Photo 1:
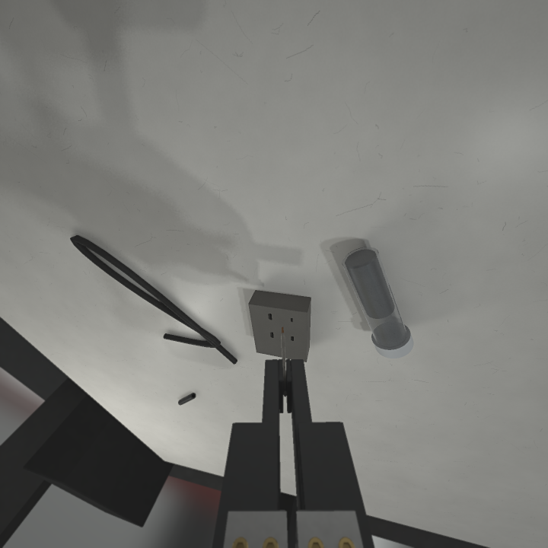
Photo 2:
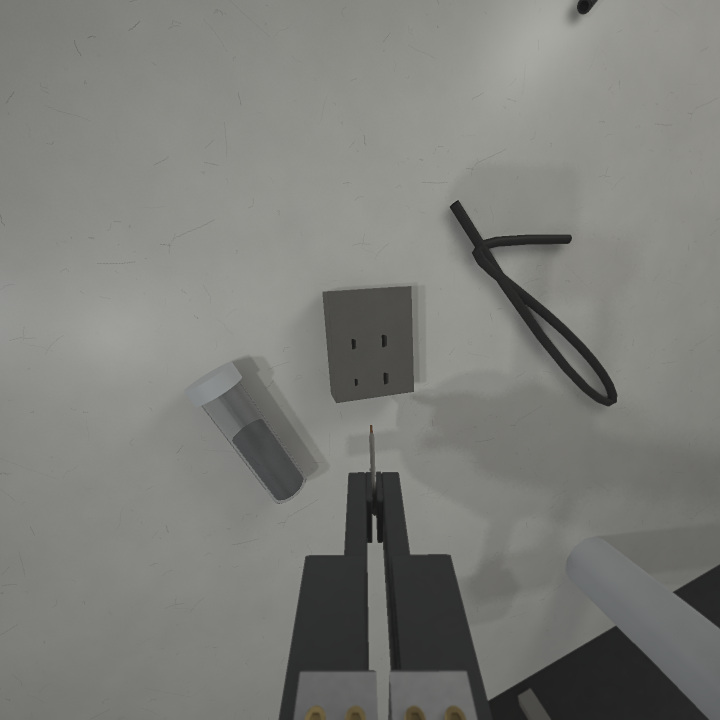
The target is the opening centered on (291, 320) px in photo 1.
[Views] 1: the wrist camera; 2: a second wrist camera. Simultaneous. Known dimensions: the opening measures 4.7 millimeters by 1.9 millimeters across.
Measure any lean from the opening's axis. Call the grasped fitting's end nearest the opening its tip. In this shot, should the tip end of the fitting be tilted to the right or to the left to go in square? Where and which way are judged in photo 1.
It should be tilted to the right.
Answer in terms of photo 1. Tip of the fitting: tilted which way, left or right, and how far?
12° to the left
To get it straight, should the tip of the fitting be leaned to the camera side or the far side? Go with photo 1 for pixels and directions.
Lean it 15° to the camera side.
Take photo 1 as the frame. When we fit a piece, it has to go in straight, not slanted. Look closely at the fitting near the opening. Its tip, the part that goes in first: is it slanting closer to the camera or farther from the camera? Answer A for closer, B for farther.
B
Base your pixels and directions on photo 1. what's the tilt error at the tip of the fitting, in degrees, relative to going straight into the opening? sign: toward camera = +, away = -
-15°
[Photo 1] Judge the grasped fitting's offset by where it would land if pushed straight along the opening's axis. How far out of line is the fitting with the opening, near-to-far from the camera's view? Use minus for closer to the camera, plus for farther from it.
-18.1 mm
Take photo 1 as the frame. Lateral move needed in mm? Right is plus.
4.7 mm
